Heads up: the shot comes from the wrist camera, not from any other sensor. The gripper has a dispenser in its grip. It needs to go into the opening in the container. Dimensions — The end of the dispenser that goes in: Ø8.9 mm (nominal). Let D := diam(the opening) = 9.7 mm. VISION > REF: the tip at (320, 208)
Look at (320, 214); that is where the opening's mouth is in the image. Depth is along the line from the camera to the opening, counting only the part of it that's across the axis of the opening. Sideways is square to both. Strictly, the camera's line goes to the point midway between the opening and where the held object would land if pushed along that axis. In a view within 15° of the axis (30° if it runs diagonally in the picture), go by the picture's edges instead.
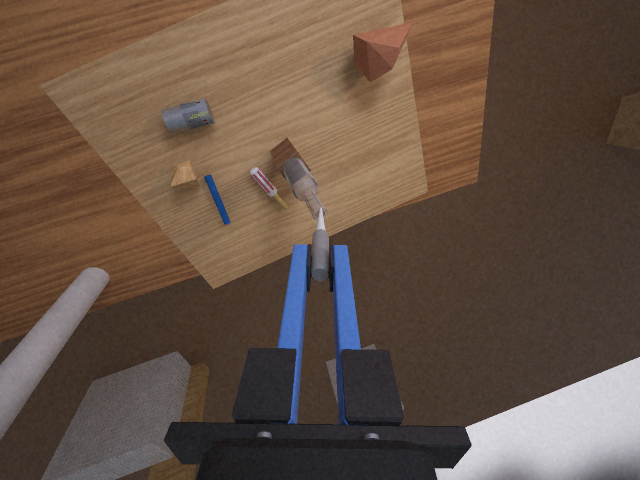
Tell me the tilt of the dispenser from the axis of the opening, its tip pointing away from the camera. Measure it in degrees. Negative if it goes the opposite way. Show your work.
Tip at (320, 208)
50 mm back along its center line: (320, 237)
If it were straight, that would be at (338, 237)
The difference has a component of 7.1 px closer to the camera
At about 1.0 px/mm, that's 7.1 / 1.0 = 7.1 mm
Its back end leans asin(7.1 / 50) = 8° that way, so its tip points farther from the camera
=> 8
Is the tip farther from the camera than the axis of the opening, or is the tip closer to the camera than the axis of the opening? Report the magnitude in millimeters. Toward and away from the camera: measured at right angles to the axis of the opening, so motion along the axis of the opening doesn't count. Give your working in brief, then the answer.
Tip at (320, 208), opening at (320, 214)
Gap along the axis ≈ 6.7 mm
Pushed straight in, it lands at (319, 205)
Its miss has a component of 8.6 px closer to the camera
Scale that way ≈ 0.88 px/mm
Offset = 8.6 / 0.88 = 9.8 mm
=> Closer, 9.8 mm
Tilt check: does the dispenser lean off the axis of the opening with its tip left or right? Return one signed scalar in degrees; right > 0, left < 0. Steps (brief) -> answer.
Tip at (320, 208)
50 mm back along its center line: (320, 237)
If it were straight, that would be at (338, 237)
The difference has a component of 15.6 px left
At about 1.28 px/mm, that's 15.6 / 1.28 = 12.2 mm
Its back end leans asin(12.2 / 50) = 14° that way, so its tip points right
=> 14
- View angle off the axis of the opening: 33 degrees
